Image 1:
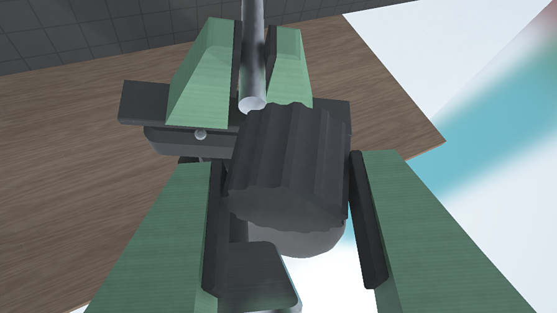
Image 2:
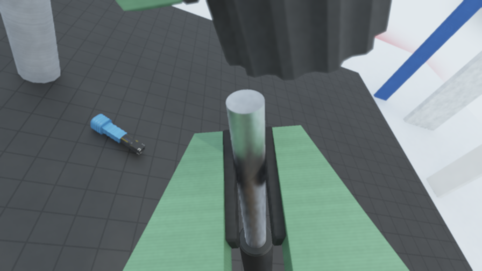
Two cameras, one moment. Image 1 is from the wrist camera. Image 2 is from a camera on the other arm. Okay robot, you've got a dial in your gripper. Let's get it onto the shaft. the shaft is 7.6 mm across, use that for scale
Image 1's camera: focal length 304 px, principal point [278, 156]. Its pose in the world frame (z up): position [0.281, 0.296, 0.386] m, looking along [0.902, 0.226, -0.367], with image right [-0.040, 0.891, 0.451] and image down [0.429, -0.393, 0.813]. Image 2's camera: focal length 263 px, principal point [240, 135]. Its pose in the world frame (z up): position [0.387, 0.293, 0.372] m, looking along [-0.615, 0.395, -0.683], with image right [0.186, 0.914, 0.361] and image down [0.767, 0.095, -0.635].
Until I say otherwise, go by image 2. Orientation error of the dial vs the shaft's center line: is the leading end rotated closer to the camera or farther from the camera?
farther
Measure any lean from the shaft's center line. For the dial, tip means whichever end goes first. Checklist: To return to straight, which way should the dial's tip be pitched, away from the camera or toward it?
The tip should be pitched 5° toward the camera.
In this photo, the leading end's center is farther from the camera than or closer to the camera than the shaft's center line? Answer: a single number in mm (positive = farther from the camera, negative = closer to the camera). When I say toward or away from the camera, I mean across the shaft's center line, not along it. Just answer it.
4.5
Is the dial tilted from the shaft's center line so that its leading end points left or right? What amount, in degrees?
right, 10°
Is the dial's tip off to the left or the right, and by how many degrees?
The right, 10°
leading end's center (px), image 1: [294, 138]
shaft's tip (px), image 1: [252, 106]
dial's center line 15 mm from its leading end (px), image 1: [285, 193]
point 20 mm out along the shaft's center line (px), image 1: [252, 170]
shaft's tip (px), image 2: [245, 101]
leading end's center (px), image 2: [298, 28]
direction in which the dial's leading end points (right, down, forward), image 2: [0.25, 0.63, 0.74]
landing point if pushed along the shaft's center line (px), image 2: [293, 87]
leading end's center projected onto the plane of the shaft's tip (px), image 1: [290, 101]
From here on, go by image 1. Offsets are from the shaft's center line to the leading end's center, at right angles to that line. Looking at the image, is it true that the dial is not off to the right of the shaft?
No
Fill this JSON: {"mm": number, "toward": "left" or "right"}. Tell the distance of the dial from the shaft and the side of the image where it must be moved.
{"mm": 10.4, "toward": "left"}
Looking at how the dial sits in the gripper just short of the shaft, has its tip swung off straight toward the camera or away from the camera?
Its tip has swung 2° toward the camera.
